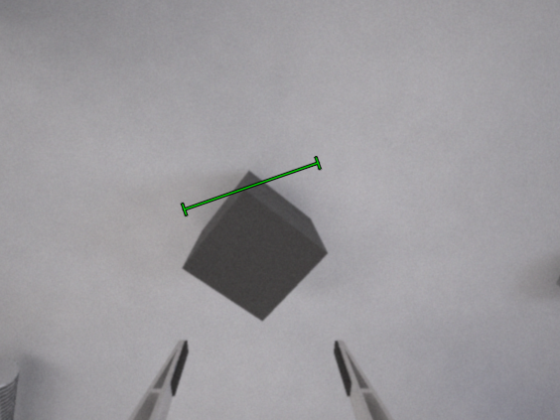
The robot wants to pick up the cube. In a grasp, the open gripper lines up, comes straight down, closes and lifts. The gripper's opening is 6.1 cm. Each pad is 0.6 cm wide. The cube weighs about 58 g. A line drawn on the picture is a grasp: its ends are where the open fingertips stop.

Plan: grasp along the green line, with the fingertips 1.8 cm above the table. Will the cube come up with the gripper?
No.
